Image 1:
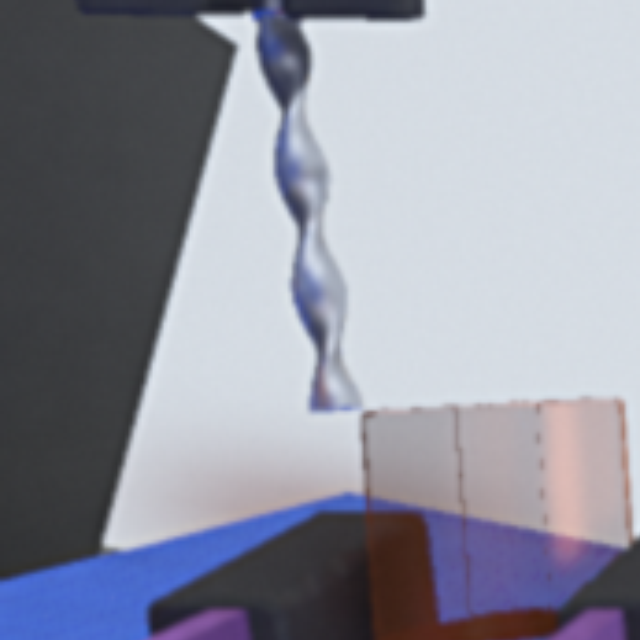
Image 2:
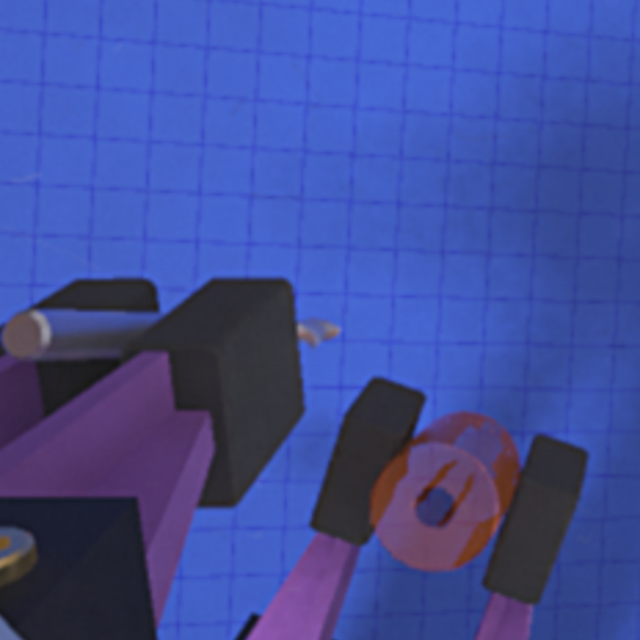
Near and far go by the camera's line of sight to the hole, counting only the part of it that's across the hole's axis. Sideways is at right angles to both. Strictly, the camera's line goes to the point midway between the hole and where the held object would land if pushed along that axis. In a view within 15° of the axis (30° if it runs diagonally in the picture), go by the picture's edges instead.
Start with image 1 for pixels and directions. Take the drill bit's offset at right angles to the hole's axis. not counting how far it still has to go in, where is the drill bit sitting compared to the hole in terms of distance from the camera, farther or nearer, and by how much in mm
farther, 27.0 mm
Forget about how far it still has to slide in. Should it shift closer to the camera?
Yes
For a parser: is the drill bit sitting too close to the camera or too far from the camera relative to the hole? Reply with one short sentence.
It is too far from the camera.
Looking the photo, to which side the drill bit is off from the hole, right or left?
Left
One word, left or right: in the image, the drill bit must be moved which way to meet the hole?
right
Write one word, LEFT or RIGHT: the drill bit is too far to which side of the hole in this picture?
LEFT
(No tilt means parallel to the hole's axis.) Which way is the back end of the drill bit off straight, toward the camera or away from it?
Away from the camera, by 8°.
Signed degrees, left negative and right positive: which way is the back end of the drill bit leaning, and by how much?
-4°
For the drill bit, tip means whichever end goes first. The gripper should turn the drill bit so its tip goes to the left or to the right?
So the tip goes to the left.
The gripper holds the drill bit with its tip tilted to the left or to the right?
The tip is tilted to the right.
